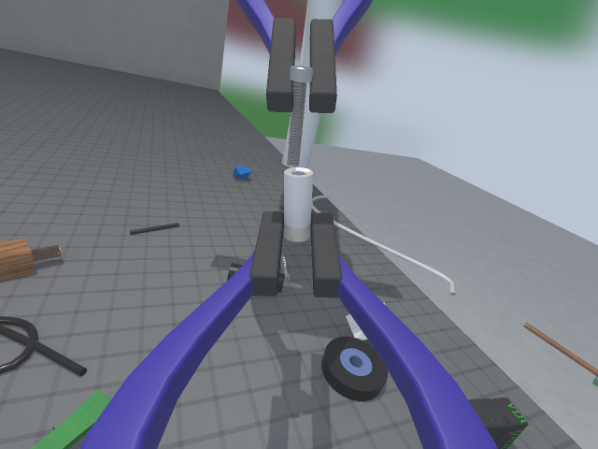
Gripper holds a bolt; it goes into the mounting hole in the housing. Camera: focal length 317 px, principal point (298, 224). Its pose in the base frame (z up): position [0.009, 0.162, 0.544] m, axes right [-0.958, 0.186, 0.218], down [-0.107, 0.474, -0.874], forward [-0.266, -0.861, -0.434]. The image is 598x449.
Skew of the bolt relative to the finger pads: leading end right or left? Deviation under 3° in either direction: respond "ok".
Left
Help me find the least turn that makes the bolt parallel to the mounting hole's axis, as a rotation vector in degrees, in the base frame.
[2, 4, 0]
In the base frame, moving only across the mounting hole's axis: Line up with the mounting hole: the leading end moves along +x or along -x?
-x
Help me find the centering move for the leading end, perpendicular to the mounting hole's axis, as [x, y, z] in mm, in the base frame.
[-2.4, -0.3, 0.5]
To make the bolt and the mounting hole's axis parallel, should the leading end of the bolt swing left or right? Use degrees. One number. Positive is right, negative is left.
4.1
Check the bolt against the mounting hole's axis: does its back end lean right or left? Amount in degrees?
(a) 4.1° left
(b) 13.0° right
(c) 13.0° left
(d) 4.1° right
d
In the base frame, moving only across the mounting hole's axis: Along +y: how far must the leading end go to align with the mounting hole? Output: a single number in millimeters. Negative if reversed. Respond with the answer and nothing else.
0
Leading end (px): (292, 164)
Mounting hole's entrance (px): (298, 172)
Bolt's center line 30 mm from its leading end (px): (300, 80)
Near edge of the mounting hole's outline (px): (298, 174)
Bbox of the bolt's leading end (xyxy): [286, 162, 299, 166]
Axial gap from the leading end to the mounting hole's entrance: 3 mm
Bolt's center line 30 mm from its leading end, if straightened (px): (294, 80)
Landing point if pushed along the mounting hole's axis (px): (292, 172)
